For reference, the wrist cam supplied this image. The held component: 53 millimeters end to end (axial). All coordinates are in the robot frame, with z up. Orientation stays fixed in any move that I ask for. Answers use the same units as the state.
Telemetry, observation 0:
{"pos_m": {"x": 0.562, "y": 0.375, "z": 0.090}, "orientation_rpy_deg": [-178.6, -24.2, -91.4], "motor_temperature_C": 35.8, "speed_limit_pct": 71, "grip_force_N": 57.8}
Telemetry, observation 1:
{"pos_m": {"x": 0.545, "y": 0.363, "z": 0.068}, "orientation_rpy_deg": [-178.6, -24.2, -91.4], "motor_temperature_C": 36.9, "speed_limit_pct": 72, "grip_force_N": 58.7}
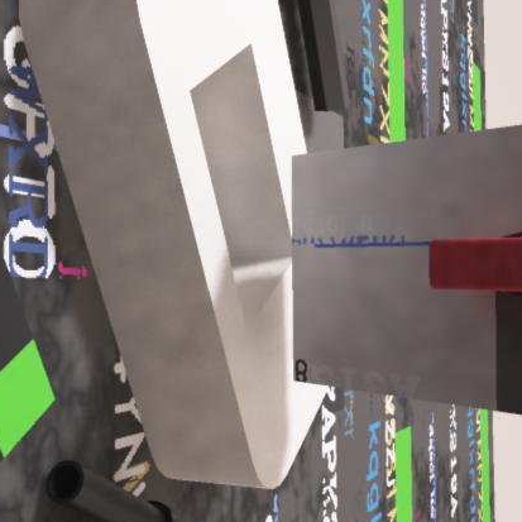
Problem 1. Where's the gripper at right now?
{"x": 0.545, "y": 0.363, "z": 0.068}
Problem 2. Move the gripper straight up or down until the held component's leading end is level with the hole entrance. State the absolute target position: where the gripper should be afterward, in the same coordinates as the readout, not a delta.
{"x": 0.545, "y": 0.363, "z": 0.054}
